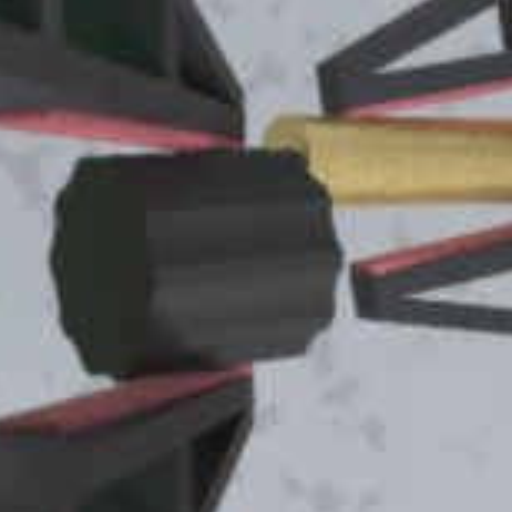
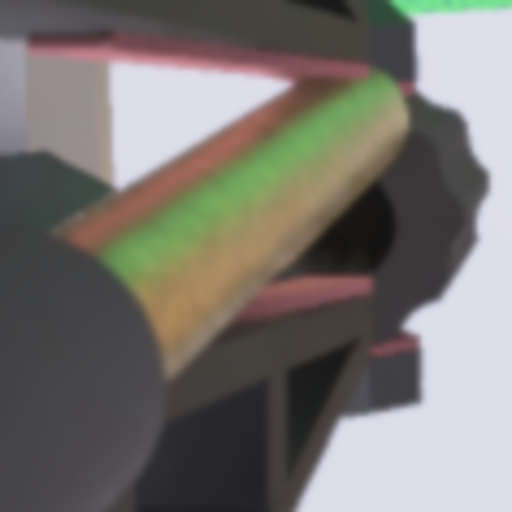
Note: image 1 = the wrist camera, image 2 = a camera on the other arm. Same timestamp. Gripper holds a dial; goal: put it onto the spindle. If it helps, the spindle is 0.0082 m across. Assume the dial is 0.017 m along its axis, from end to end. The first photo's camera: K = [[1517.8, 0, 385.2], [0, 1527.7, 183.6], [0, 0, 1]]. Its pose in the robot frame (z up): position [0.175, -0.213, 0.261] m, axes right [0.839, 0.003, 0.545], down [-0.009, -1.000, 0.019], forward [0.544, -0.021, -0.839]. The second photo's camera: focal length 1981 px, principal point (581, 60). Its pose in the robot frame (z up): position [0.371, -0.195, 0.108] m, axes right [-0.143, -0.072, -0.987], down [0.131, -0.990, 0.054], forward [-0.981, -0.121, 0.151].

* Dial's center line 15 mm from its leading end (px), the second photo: (372, 193)
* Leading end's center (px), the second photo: (336, 224)
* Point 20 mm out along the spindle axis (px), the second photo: (399, 80)
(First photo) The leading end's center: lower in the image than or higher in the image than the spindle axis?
Lower
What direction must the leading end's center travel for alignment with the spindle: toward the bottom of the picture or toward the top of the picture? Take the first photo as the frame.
Up
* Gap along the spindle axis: 1.5 mm
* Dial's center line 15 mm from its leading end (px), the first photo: (124, 266)
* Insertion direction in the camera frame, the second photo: [-0.09, 0.13, -0.99]
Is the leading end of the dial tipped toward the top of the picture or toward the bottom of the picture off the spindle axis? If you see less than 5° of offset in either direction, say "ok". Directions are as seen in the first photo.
ok
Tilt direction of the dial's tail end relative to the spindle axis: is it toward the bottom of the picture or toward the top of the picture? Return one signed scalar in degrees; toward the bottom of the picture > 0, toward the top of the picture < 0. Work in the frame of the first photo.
3
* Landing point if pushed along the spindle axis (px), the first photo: (295, 250)
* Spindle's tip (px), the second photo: (348, 120)
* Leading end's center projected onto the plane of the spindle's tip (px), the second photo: (332, 229)
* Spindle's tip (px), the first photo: (284, 161)
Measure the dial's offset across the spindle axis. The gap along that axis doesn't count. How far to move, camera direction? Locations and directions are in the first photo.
1.5 mm away from the camera.
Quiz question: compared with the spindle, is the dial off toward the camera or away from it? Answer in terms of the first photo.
Toward it
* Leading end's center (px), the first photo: (280, 251)
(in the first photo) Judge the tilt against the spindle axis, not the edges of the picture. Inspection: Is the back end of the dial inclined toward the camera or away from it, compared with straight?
The back end is inclined 2° toward the camera.
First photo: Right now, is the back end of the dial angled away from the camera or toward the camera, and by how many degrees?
Toward the camera, 2 degrees
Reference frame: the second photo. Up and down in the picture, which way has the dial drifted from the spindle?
Down
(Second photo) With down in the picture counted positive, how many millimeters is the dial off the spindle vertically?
7.7 mm
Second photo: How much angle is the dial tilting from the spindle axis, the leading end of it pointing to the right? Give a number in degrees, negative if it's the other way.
1
